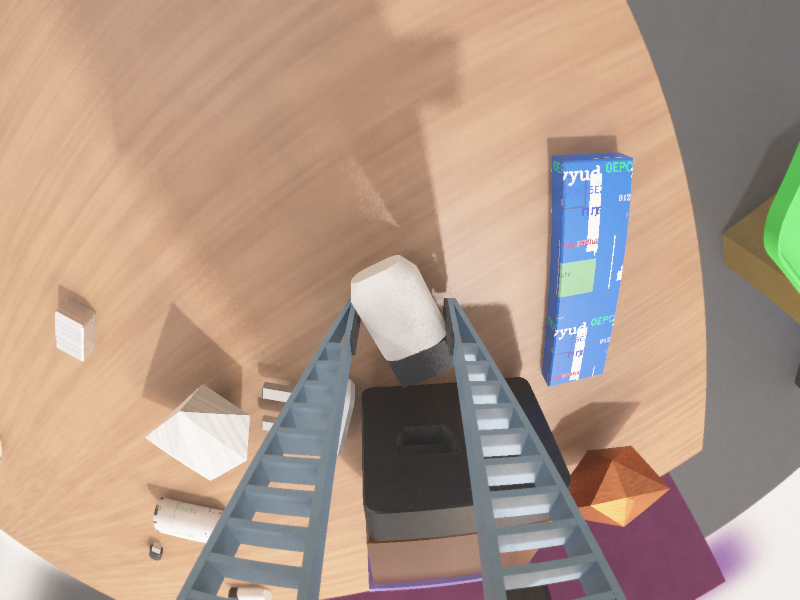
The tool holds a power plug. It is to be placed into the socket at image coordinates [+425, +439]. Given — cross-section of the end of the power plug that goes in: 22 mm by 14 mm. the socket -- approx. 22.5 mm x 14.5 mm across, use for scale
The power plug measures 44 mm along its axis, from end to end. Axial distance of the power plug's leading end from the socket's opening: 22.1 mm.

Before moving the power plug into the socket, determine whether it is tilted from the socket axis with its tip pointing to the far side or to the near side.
Near side
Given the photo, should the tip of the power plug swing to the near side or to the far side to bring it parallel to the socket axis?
Far side
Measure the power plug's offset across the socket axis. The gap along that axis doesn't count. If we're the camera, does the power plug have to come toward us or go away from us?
toward us
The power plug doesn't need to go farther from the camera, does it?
No, it doesn't.
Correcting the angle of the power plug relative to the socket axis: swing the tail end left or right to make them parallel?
Right
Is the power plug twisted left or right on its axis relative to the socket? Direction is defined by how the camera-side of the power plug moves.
Left
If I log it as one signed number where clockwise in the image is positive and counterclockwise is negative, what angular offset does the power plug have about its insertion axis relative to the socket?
4.7°
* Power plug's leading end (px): (430, 367)
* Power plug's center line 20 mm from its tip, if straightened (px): (432, 324)
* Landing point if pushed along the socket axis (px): (427, 407)
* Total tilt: 27.7°
